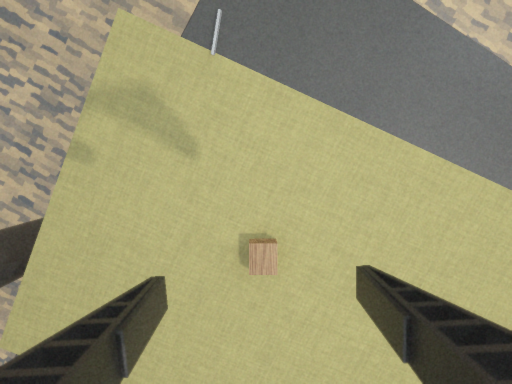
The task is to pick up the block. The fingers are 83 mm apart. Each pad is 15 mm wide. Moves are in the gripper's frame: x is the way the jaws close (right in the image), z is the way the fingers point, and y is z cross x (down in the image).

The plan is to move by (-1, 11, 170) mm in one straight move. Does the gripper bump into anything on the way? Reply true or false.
true
